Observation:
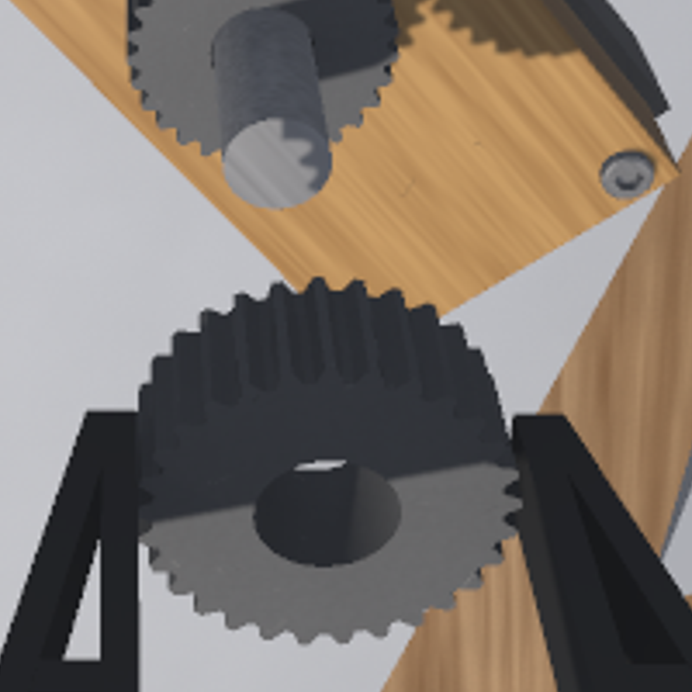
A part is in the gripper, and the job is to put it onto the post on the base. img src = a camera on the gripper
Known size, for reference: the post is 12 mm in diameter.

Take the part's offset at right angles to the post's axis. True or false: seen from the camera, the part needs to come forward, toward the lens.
True
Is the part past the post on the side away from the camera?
Yes
